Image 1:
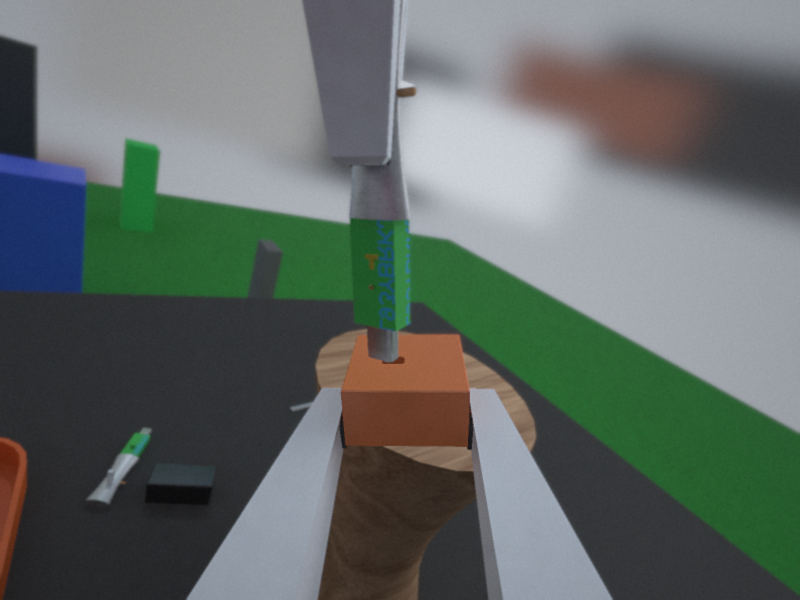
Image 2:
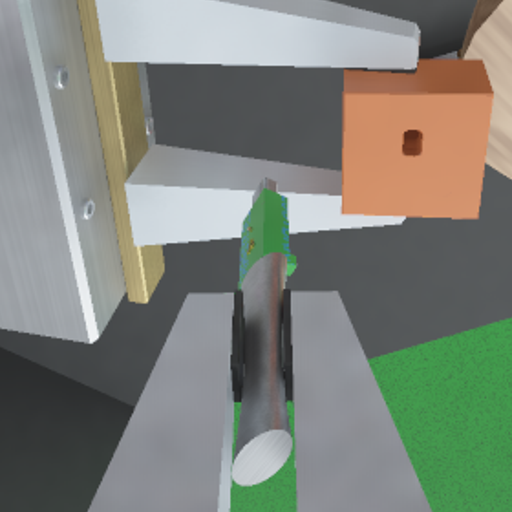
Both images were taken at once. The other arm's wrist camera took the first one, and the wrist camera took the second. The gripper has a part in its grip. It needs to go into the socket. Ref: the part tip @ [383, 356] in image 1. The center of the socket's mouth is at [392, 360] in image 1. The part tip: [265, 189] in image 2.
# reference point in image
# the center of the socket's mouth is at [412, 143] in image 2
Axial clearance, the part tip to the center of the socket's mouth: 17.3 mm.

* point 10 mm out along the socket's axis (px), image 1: [391, 325]
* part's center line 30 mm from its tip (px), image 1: [378, 187]
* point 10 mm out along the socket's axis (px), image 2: [415, 170]
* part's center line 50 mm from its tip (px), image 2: [262, 401]
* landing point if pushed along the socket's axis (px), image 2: [273, 143]
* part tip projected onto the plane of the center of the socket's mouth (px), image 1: [386, 432]
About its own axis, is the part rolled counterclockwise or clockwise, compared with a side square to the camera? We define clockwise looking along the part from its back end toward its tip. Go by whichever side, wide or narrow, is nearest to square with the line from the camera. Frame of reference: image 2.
clockwise
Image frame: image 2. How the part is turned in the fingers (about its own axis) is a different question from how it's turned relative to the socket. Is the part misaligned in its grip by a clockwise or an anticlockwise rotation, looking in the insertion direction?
Clockwise
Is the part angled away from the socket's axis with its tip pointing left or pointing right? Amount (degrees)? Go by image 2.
left, 5°
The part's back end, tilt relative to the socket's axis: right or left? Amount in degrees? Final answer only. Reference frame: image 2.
right, 5°
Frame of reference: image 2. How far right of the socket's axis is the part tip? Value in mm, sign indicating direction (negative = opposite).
-28
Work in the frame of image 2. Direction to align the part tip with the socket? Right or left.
right
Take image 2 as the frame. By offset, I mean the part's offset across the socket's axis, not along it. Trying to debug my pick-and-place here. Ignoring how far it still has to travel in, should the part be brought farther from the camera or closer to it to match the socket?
Closer
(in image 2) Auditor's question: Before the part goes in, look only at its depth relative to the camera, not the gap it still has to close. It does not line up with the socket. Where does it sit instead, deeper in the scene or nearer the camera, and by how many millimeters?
Deeper in the scene, 1 mm
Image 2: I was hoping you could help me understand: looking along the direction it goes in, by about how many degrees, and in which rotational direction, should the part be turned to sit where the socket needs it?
30° counterclockwise
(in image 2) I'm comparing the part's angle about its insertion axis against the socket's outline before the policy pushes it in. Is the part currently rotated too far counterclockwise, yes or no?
No.
